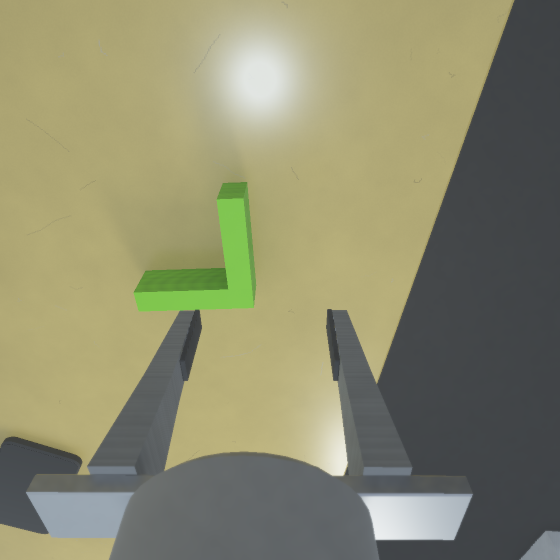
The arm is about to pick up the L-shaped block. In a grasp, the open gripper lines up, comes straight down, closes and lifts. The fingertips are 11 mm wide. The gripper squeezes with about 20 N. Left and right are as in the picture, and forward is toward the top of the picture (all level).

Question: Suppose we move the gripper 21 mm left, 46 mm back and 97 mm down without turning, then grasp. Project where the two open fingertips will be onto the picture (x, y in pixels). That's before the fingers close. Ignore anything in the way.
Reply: (201, 288) and (282, 288)

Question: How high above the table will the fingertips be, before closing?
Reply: 3 mm

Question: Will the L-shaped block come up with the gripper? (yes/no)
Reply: no

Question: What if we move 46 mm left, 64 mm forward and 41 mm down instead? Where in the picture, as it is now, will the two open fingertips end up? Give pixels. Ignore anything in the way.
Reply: (106, 156) and (230, 155)

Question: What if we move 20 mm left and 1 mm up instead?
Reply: (159, 319) and (284, 319)

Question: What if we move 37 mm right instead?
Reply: (280, 318) and (405, 318)

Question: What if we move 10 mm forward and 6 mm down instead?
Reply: (201, 293) and (326, 292)
